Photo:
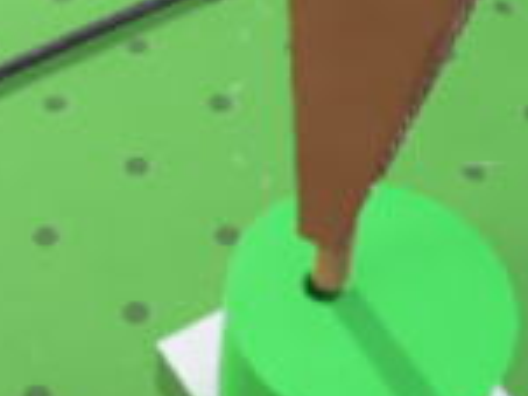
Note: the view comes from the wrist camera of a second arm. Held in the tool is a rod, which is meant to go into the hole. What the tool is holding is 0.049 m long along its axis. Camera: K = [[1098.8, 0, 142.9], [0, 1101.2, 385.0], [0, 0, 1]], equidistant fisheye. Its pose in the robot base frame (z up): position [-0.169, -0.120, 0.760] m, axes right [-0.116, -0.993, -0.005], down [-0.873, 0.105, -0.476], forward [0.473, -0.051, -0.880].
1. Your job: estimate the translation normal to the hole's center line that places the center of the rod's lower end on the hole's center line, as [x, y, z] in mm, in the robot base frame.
[-0.7, 0.9, 0.0]
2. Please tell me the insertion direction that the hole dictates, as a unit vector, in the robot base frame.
[0.00, 0.00, -1.00]
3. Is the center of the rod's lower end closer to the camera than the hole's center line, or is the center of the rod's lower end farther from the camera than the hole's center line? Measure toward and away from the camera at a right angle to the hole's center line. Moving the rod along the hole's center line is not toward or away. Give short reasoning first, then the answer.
Leading end at [330, 273], hole at [322, 285]
Gap along the axis ≈ 1.8 mm
Pushed straight in, it lands at [328, 280]
Its miss has a component of 6.2 px farther from the camera
Scale that way ≈ 6.11 px/mm
Offset = 6.2 / 6.11 = 1.0 mm
So: Farther
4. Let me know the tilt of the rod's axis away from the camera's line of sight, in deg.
28°
